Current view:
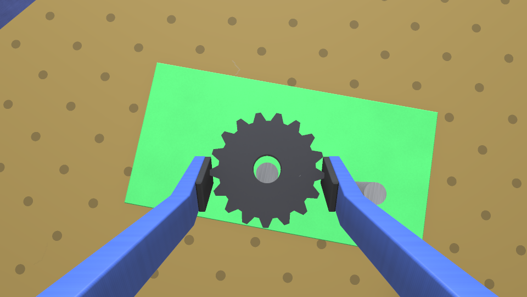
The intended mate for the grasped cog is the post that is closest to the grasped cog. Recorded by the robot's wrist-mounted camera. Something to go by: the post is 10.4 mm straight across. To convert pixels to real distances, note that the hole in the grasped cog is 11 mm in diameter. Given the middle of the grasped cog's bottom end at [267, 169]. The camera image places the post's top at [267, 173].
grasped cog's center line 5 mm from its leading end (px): [267, 169]
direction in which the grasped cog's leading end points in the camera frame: [0.00, 0.11, 0.99]
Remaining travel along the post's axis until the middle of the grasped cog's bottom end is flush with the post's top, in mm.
Unclear when looking along the axis: probably 5 to 20 mm. A side view would settle it.
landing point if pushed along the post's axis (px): [267, 170]
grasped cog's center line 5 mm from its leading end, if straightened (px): [267, 169]
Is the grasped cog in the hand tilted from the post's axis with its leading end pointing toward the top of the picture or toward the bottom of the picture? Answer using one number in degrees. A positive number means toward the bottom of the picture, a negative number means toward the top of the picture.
0
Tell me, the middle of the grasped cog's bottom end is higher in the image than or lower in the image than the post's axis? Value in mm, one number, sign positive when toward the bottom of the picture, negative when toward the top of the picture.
-1.4
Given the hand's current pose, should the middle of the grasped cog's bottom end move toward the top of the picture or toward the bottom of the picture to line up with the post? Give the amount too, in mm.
down, 1.4 mm
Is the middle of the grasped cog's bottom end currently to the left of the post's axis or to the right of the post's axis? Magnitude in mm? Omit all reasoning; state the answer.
0.0 mm
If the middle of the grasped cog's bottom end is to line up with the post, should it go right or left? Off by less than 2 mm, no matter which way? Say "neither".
neither
